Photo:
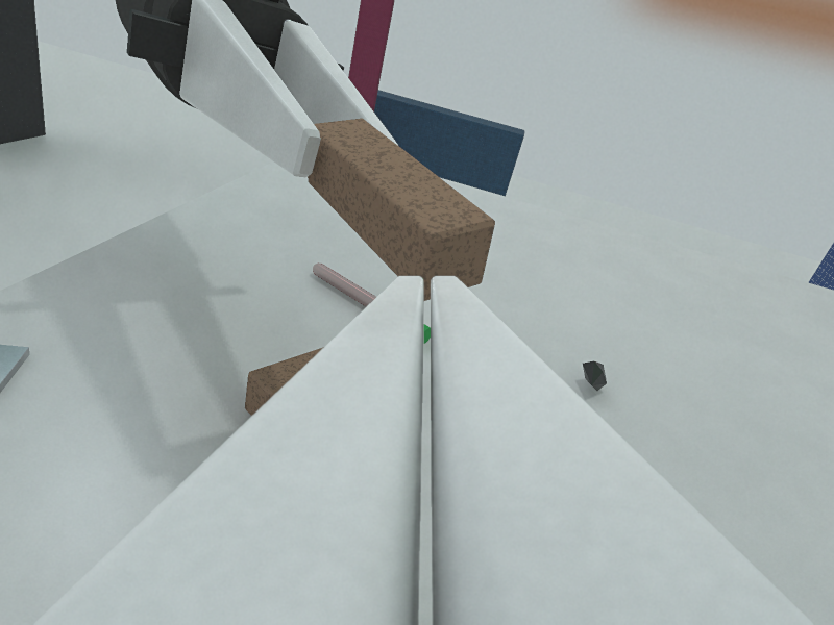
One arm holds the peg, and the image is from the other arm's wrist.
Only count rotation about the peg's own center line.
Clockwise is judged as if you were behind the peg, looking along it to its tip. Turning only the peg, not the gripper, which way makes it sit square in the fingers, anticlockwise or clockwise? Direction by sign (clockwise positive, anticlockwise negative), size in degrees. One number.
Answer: -15

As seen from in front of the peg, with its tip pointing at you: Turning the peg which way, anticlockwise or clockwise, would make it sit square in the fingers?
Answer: clockwise

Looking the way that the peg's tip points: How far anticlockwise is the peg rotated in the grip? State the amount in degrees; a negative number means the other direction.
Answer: -15

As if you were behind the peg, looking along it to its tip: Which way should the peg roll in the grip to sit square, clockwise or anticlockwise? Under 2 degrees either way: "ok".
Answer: anticlockwise
